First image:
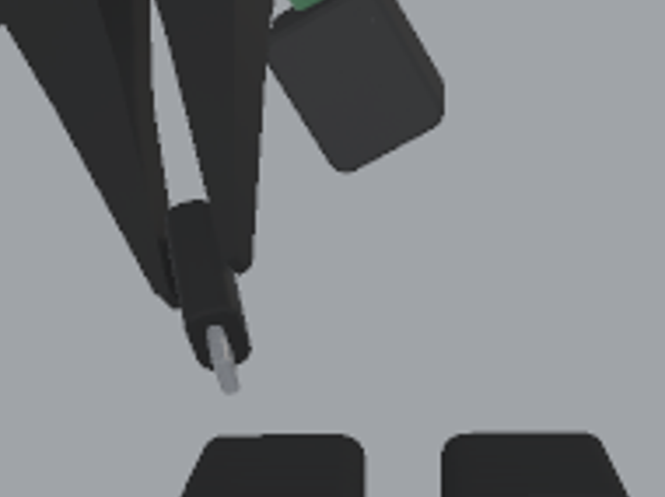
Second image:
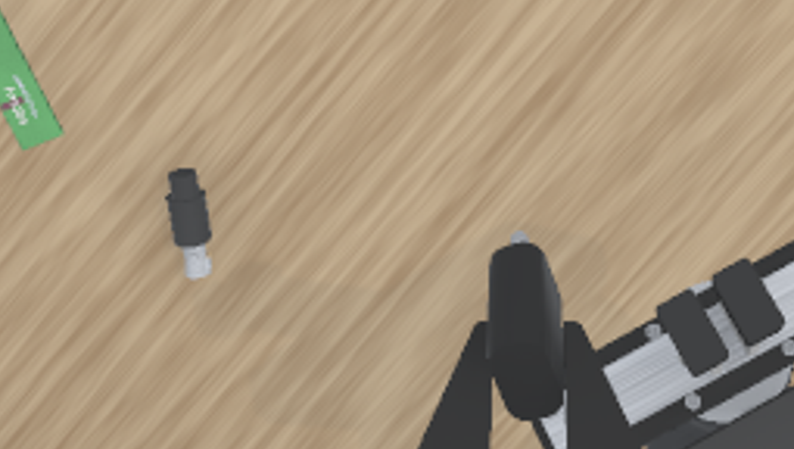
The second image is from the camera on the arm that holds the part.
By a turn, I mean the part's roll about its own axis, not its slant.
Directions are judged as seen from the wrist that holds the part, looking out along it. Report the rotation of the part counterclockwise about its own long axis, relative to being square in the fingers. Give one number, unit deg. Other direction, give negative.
18.8
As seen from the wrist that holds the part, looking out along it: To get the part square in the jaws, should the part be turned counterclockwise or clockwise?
Clockwise
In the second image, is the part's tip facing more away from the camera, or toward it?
Away
